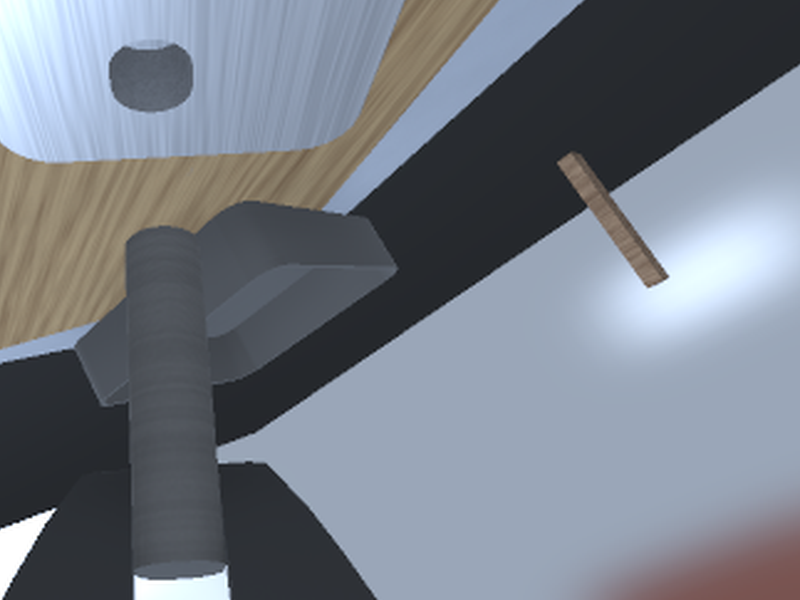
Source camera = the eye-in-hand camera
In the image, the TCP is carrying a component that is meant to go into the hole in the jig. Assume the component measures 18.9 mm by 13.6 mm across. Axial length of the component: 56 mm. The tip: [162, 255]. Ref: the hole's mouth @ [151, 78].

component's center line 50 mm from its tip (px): [177, 530]
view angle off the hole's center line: 52°
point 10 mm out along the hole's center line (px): [154, 123]
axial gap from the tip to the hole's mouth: 35.6 mm
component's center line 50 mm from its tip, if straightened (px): [180, 535]
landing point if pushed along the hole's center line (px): [152, 91]
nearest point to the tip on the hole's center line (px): [162, 246]

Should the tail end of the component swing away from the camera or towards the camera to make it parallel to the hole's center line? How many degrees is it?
away, 8°

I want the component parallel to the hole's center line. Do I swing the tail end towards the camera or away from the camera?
away

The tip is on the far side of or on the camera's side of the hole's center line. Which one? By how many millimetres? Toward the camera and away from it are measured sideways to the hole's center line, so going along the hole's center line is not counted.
far side, 3.8 mm

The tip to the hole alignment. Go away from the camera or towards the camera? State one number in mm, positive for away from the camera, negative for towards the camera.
-3.8

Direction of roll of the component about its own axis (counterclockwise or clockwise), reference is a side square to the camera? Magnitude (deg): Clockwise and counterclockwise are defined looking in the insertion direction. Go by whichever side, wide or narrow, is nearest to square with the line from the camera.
0°
